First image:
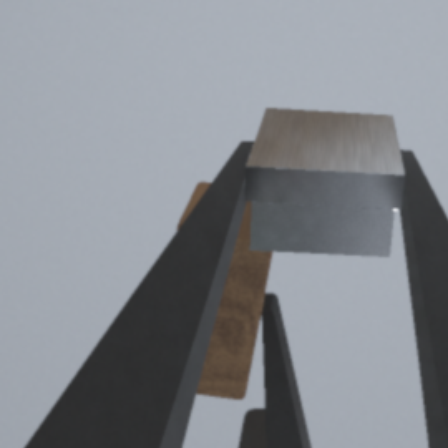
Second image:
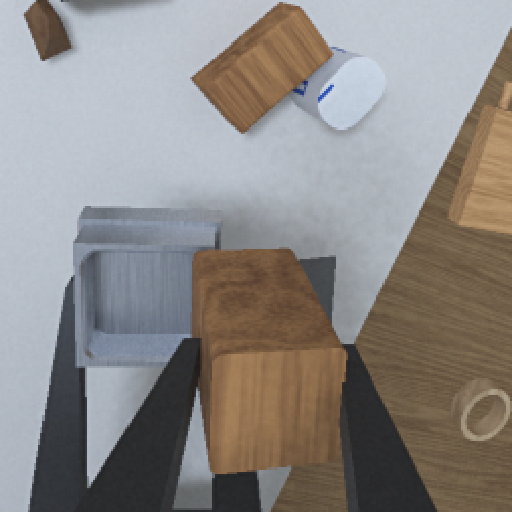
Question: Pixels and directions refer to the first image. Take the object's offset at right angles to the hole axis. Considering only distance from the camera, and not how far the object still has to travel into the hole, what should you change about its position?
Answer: Move it closer to the camera
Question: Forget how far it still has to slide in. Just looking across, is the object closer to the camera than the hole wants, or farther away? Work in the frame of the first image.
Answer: farther away
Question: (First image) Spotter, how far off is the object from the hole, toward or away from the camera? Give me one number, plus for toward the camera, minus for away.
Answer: -6.8 mm
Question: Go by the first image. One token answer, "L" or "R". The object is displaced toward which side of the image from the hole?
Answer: L
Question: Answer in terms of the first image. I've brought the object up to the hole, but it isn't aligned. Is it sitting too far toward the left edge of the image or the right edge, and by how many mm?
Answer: The left edge, 25.2 mm
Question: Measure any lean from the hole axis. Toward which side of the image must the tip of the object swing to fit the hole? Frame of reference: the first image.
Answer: Left
